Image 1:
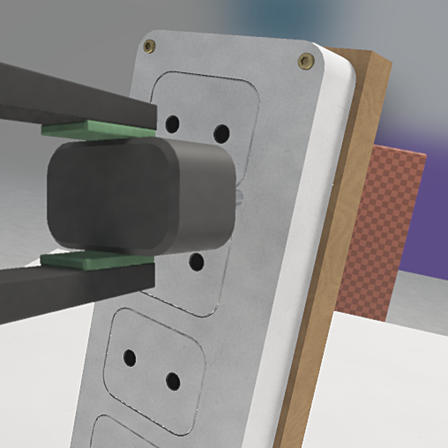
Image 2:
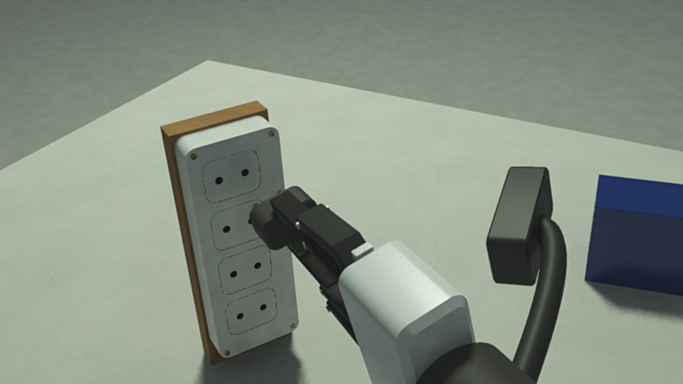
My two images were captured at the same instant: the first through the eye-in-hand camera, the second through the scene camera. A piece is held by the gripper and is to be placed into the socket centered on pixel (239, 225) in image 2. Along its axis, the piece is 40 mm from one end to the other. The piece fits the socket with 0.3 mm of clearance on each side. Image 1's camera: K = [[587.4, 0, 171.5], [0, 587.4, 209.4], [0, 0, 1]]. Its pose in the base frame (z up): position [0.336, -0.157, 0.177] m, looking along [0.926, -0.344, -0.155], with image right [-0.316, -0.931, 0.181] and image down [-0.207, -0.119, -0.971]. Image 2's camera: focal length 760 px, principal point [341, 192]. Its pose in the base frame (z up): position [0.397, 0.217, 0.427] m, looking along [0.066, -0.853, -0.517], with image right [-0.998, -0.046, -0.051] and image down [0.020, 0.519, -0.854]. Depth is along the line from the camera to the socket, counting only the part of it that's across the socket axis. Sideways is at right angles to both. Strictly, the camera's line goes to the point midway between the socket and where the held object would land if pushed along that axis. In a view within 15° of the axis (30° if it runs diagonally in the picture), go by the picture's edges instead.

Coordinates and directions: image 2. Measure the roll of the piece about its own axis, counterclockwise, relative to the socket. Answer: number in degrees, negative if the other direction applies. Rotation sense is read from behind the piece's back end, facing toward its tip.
12
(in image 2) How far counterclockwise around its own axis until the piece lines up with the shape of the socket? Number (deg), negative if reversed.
-12
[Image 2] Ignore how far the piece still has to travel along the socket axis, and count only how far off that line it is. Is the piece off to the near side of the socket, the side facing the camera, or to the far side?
near
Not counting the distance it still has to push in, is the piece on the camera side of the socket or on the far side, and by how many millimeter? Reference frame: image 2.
On the camera side, 10.8 mm.
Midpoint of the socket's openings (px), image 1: [172, 253]
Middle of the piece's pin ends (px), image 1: [207, 197]
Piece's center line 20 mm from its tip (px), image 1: [161, 196]
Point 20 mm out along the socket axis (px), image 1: [129, 257]
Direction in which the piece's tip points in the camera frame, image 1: [0.62, -0.01, 0.78]
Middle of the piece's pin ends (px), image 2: [267, 198]
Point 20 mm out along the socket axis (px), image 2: [250, 238]
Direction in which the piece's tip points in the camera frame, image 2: [-0.49, -0.43, 0.76]
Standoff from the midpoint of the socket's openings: 13.4 mm
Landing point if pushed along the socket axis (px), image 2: [259, 190]
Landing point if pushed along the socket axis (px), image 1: [234, 197]
